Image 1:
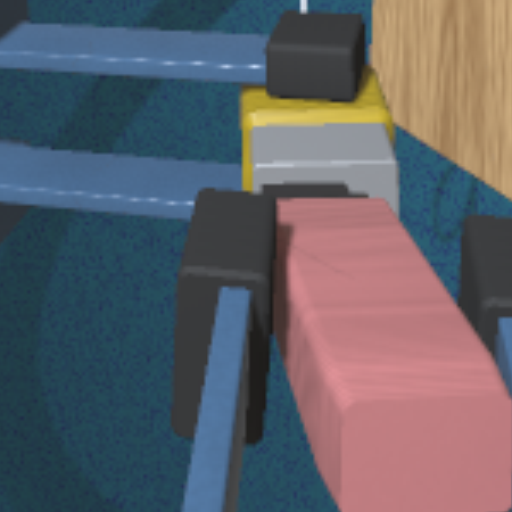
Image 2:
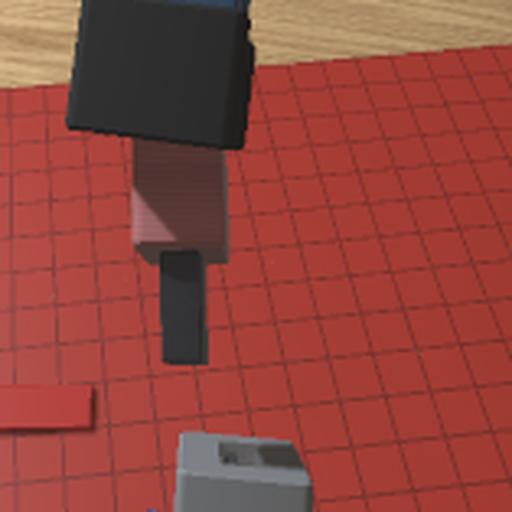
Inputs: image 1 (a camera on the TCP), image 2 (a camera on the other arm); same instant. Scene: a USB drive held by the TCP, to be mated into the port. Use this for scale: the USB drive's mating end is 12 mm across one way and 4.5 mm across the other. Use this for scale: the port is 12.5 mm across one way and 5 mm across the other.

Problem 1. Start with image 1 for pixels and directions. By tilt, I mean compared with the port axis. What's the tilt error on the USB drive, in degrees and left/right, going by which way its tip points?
9° left
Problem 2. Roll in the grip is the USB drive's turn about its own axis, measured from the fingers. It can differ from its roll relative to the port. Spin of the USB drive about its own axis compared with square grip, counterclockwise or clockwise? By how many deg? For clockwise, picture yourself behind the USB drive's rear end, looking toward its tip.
Counterclockwise, 1°
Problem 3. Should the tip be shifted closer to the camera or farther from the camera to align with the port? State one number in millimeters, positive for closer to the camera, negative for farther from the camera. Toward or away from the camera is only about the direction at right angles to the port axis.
-7.3
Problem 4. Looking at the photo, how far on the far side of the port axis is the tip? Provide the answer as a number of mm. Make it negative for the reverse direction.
-7.3
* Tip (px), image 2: [186, 364]
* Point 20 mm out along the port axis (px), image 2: [249, 275]
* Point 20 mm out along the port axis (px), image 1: [340, 293]
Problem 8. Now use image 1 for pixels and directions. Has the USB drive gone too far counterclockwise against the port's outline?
No
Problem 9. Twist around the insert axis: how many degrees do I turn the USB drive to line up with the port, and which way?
4°, counterclockwise
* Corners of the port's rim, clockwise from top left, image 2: [217, 440], [258, 444], [266, 468], [220, 463]
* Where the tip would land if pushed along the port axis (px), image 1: [298, 165]
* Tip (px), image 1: [302, 199]
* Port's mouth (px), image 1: [326, 211]
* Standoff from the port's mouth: 9.8 mm
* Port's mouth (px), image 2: [240, 453]
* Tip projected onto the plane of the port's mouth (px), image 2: [180, 455]
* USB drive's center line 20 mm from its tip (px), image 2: [182, 189]
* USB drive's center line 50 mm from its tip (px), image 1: [417, 433]
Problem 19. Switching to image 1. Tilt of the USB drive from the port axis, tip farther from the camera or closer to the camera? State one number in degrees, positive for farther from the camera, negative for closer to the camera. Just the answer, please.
4
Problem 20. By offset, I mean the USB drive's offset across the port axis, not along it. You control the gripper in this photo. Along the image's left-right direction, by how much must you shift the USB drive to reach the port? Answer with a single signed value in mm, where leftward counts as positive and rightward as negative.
-3.1 mm
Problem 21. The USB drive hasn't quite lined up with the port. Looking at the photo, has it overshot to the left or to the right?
It has overshot to the left.
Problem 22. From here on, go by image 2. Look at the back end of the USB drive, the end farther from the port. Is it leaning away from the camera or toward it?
Away
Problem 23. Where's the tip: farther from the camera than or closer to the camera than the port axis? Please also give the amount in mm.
Closer, 4.2 mm
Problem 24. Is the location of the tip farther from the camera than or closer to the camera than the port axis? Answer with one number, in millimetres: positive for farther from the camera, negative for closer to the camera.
-4.2
